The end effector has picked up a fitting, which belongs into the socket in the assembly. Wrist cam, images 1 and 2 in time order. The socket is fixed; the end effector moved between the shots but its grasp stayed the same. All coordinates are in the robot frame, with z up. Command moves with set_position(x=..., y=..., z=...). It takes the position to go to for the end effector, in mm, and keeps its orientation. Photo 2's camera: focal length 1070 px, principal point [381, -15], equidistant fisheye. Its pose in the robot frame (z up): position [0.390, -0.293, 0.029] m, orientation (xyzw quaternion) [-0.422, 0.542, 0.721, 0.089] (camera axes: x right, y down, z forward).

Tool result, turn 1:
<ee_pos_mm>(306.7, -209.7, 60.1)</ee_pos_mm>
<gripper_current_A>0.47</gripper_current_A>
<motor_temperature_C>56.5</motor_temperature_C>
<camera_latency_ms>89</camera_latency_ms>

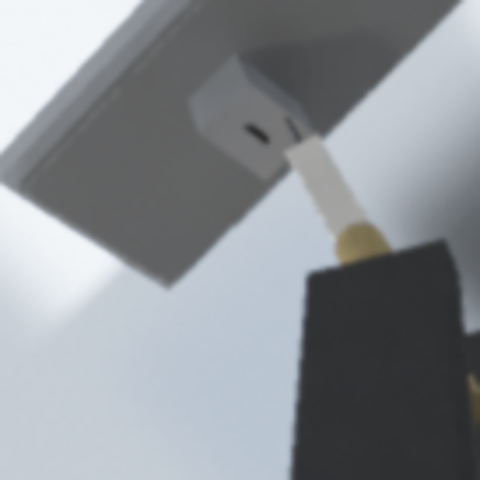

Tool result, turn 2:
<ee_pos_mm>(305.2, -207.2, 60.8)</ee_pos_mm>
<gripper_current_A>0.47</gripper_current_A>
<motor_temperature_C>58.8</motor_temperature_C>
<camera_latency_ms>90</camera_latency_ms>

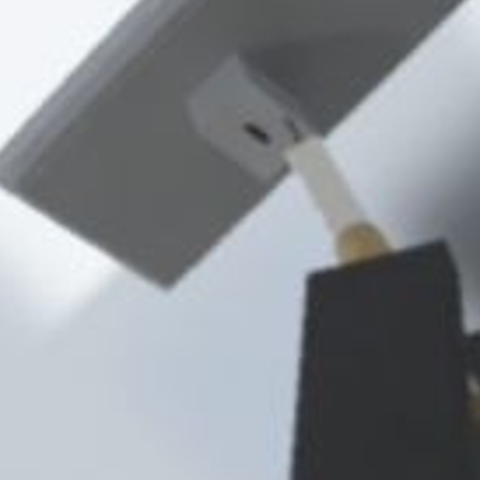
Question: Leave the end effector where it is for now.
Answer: set_position(x=305.2, y=-207.2, z=60.8)
